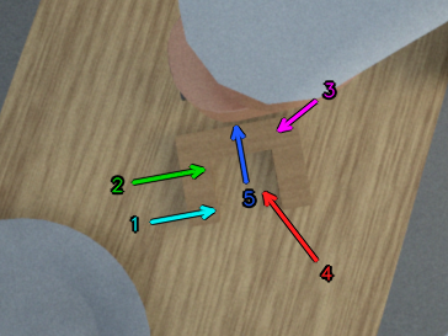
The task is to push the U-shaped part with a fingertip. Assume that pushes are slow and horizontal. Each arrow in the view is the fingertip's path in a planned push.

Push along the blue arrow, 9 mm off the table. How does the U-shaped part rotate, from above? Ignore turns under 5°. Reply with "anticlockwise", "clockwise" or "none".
none
